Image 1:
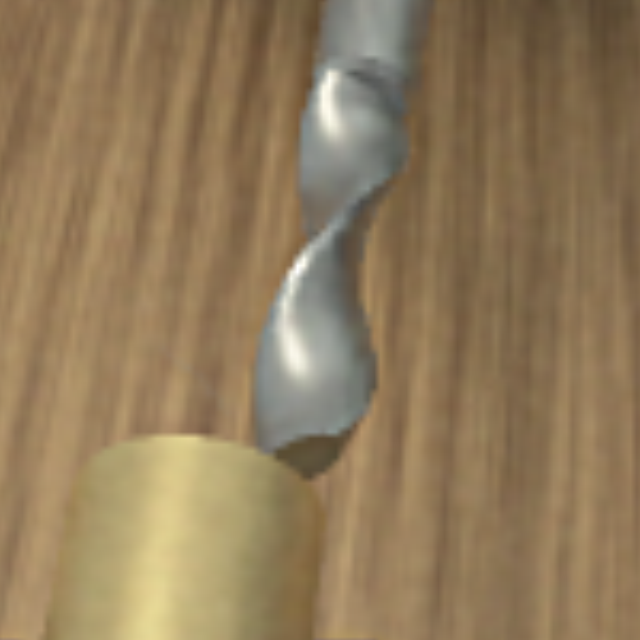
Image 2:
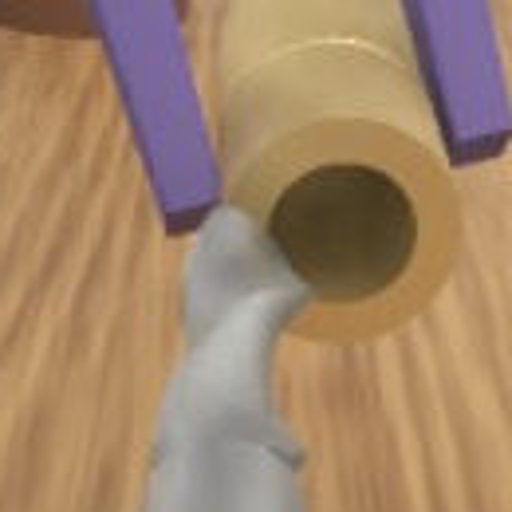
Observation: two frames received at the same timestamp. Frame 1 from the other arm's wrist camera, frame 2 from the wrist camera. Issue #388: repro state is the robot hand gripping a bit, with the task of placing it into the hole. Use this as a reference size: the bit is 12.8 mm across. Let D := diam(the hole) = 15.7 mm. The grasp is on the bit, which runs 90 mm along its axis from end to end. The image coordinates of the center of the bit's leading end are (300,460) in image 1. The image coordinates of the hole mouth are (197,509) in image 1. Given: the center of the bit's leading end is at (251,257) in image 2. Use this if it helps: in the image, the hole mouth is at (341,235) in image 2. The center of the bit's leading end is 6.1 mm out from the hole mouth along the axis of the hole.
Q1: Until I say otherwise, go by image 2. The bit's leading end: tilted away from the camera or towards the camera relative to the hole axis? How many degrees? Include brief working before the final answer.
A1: Leading end at (251,257)
30 mm back along its center line: (236,391)
If it were straight, that would be at (260,403)
The difference has a component of 14.9 px towards the camera
At about 10.12 px/mm, that's 14.9 / 10.12 = 1.5 mm
Its tail end leans asin(1.5 / 30) = 3° that way, so its leading end points away from the camera
Answer: 3 deg away
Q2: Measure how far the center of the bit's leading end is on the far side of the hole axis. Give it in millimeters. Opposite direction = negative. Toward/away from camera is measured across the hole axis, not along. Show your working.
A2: Image 2: leading end at (251,257), hole at (341,235)
Image 1: leading end at (300,460), hole at (197,509)
Let g be the gap along the axis, d the offset away from image 2's camera, and s the offset to the right in image 2
s ≈ -9.4 mm
In image 2 it looks 0.6 mm out along the axis: 0.41 g + 0.91 d + 0.06 s = 0.6
In image 1 it looks 6.2 mm out along the axis: 0.85 g - 0.53 d - 0.03 s = 6.2
Solving: g = 6.1 mm, d = -1.5 mm
Answer: -1.5
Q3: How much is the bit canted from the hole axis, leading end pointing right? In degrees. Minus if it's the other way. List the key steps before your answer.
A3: Leading end at (251,257)
30 mm back along its center line: (236,391)
If it were straight, that would be at (260,403)
The difference has a component of 21.5 px left
At about 11.48 px/mm, that's 21.5 / 11.48 = 1.9 mm
Its tail end leans asin(1.9 / 30) = 4° that way, so its leading end points right
Answer: 4
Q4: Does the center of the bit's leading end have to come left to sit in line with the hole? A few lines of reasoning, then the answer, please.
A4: Leading end at (251,257), hole at (341,235)
Gap along the axis ≈ 6.1 mm
Pushed straight in, it lands at (250,232)
Its miss has a component of 90.9 px left
Scale that way ≈ 9.65 px/mm
Offset = 90.9 / 9.65 = 9.4 mm
Answer: no
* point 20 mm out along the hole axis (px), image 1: (220,348)
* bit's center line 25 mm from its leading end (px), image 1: (335,264)
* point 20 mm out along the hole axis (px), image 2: (355,322)
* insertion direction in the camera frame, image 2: [0.00, -0.60, 0.80]
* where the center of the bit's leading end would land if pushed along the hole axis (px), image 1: (295,512)
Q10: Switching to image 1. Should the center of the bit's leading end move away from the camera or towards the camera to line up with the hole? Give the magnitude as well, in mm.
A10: 1.7 mm away
